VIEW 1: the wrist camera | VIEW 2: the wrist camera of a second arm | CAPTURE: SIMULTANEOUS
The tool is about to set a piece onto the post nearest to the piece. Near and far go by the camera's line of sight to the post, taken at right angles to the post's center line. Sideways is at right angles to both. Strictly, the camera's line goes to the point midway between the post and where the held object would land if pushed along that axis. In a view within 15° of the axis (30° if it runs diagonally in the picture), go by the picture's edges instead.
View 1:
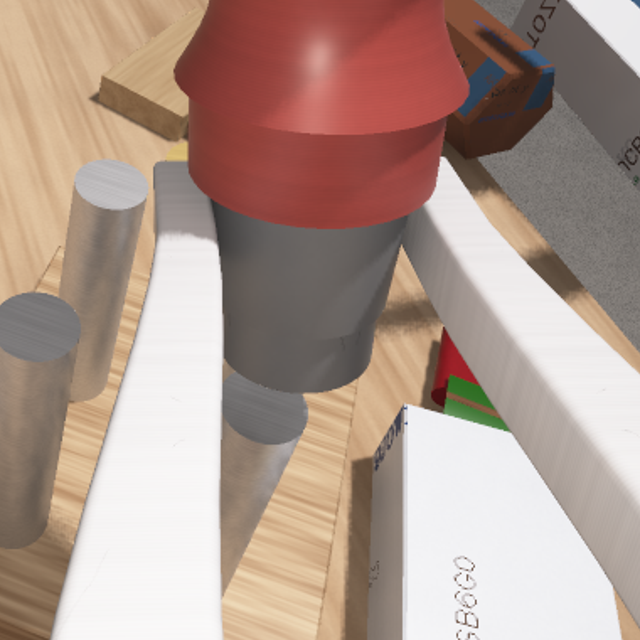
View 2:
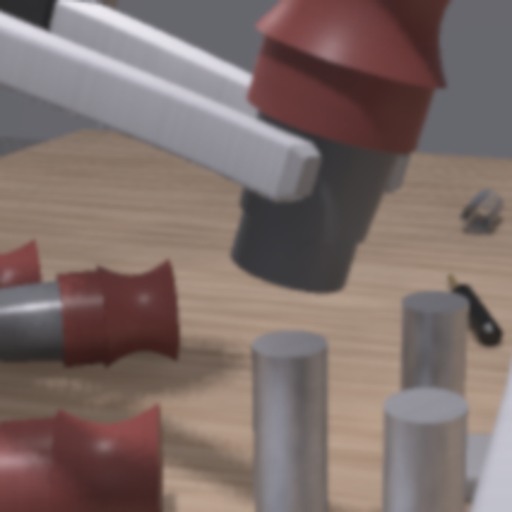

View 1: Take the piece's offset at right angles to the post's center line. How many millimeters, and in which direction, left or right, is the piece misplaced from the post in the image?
0.6 mm, right
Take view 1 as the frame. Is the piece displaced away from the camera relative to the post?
Yes
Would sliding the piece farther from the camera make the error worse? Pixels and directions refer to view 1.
Yes
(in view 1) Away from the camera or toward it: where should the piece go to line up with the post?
Toward it
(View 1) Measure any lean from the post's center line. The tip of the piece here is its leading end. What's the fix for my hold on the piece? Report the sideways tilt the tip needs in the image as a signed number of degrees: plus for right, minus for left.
-14°
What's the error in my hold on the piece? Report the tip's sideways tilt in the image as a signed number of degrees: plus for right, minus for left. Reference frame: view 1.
14°
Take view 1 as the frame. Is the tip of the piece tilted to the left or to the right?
The tip is tilted to the right.
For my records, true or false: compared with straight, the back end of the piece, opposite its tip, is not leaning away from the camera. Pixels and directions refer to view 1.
False
